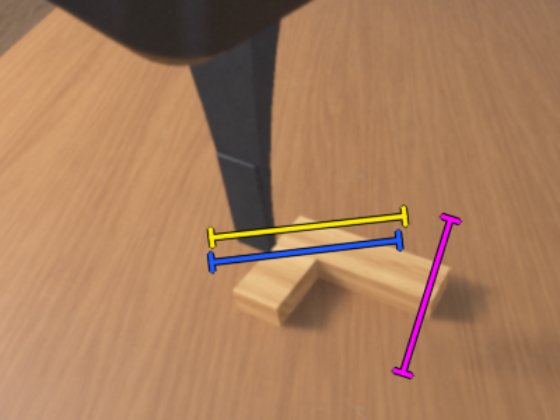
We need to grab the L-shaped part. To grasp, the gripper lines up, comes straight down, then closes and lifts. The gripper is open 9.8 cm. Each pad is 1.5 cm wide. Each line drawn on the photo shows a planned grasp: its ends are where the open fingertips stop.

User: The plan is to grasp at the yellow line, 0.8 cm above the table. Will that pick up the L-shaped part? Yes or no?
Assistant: No
